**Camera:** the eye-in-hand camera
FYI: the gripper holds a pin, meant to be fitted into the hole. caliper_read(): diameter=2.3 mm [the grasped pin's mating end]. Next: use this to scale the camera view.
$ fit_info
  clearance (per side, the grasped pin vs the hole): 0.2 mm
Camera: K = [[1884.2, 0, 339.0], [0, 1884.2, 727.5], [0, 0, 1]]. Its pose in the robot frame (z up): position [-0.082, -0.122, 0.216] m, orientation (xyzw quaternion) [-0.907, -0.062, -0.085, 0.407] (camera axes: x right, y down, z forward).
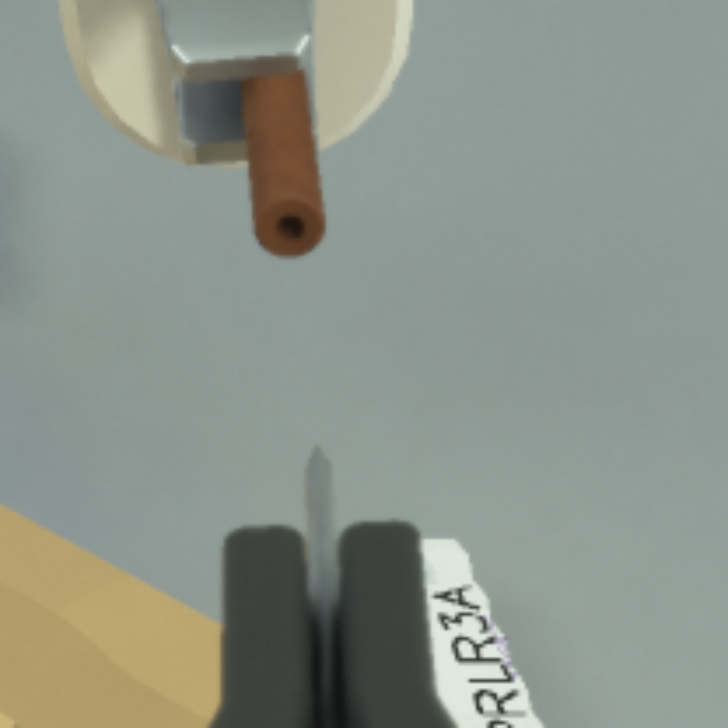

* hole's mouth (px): (290, 228)
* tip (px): (317, 445)
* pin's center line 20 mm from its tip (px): (324, 608)
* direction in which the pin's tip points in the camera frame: [-0.03, -0.69, 0.72]
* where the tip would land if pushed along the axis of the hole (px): (295, 255)
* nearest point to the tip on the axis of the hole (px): (311, 417)
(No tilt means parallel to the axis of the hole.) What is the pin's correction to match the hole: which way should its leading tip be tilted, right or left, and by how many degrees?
Left, 2 degrees
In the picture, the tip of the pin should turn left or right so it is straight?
left
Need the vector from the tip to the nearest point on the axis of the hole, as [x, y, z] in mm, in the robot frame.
[-1.0, -0.3, 2.6]
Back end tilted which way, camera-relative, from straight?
Toward the camera.
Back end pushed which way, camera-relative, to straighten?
Away from the camera.
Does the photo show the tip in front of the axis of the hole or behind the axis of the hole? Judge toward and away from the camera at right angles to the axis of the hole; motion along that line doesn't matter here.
behind
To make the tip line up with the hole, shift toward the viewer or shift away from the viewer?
toward
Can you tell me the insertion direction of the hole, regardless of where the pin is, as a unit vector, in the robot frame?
[-0.14, 0.99, 0.05]
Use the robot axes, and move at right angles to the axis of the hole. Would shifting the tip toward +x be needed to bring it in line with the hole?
no
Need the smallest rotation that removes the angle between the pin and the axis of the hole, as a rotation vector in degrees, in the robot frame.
[1, 0, 3]
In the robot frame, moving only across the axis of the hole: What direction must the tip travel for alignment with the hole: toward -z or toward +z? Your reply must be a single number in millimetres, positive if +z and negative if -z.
2.6
